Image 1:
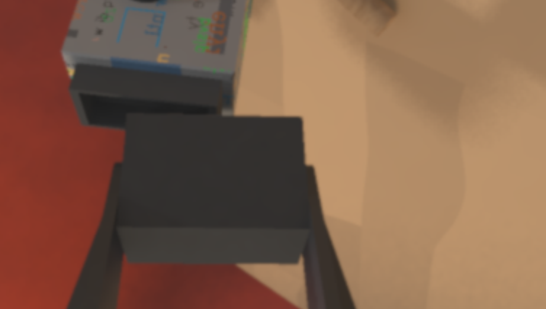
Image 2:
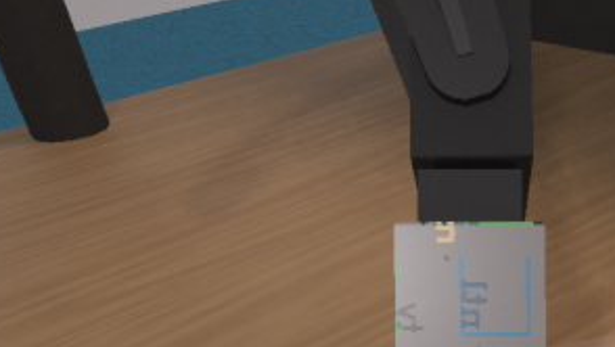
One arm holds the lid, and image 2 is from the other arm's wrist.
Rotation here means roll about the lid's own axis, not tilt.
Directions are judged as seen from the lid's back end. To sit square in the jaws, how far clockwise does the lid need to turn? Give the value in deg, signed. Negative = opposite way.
0.0
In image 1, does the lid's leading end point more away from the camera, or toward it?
away
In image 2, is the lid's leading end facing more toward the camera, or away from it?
toward
